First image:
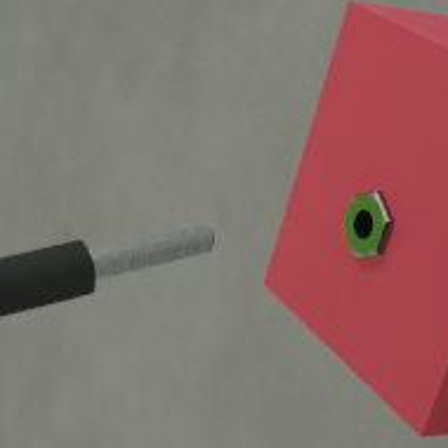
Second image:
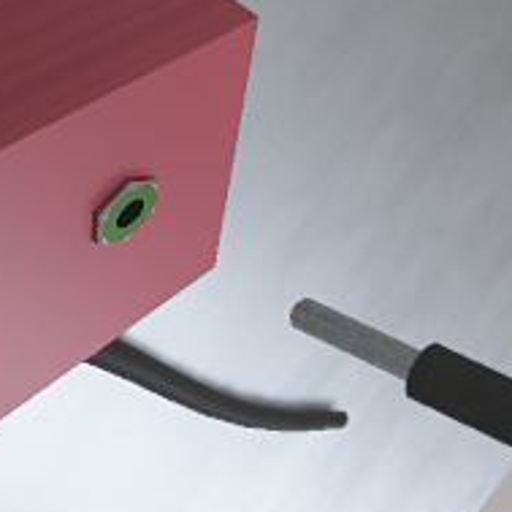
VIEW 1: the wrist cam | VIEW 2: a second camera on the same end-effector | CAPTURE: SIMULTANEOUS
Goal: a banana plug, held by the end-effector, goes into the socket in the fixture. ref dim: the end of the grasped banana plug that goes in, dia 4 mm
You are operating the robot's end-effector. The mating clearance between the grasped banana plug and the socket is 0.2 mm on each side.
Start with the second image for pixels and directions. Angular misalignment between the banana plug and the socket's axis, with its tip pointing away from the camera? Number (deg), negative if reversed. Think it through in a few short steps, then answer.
If it were straight, the banana plug would be seen about 72° from end-on
It's seen about 60° from end-on
Its tail end leans 72 - 60 = 12° nearer to the camera, so its tip points further from the camera
So: 12

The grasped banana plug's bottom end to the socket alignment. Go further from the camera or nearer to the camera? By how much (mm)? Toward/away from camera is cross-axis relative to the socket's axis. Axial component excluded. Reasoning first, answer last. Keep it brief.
The second image: tip at [298, 310], socket at [130, 213]
The first image: tip at [210, 236], socket at [363, 224]
Let g be the gap along the axis, d the offset away from the second image's camera, and s the offset downward in the second image
s ≈ -2.0 mm
In the second image it looks 21.2 mm out along the axis: 0.9 g + 0.44 d = 21.2
In the first image it looks 2.3 mm across the axis (down is positive): -0.98 d - 0.18 s = 2.3
Solving: g = 24.5 mm, d = -2.0 mm
So: 2.0 mm further
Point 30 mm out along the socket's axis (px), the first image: [181, 218]
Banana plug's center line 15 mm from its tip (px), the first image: [106, 261]
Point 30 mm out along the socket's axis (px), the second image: [327, 352]
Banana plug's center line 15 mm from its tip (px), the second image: [402, 360]
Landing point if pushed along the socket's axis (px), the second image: [134, 196]
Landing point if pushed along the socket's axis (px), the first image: [356, 240]
